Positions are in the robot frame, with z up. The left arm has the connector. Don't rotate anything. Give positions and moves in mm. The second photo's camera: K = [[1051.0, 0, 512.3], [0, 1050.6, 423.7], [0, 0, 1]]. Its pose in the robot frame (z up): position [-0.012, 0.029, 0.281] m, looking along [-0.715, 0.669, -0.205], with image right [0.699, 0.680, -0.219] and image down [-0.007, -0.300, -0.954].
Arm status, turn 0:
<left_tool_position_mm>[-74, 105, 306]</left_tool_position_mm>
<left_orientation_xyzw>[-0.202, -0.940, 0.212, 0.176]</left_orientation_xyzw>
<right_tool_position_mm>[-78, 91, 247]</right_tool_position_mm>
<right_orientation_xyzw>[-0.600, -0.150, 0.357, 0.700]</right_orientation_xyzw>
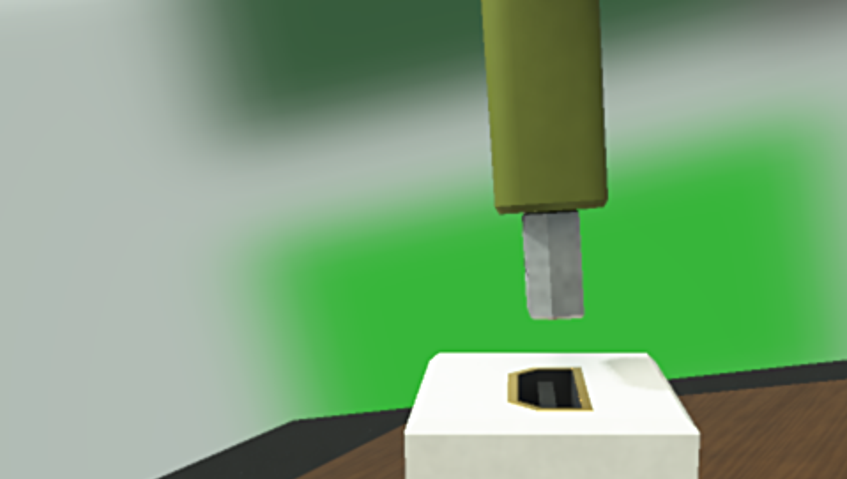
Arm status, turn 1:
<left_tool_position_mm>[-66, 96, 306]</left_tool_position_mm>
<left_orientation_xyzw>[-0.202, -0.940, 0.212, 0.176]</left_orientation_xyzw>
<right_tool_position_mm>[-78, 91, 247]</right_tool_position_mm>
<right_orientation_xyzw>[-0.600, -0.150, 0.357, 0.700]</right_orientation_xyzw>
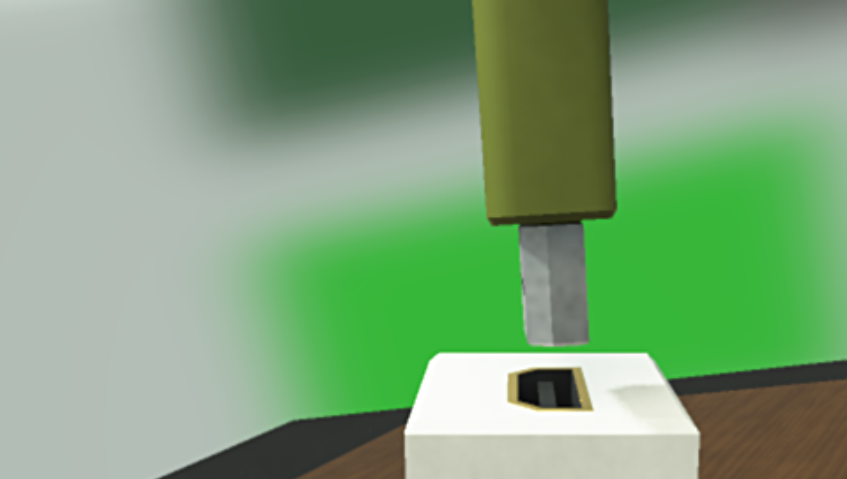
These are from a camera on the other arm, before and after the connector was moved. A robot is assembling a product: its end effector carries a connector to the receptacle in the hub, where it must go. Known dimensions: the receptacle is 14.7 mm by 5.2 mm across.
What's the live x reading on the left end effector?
-66 mm

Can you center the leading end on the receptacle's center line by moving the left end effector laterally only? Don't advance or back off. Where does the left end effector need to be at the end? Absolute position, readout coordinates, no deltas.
[-70, 100, 306]

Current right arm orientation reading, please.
[-0.600, -0.150, 0.357, 0.700]

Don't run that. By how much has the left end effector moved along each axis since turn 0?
[8, -9, 0]

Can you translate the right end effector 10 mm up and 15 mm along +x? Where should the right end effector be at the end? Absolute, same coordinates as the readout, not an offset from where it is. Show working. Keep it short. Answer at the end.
Now at [-78, 91, 247]
Move by [15, 0, 10]
x: -78 + 15 = -63
y: 91 + 0 = 91
z: 247 + 10 = 257
=> [-63, 91, 257]
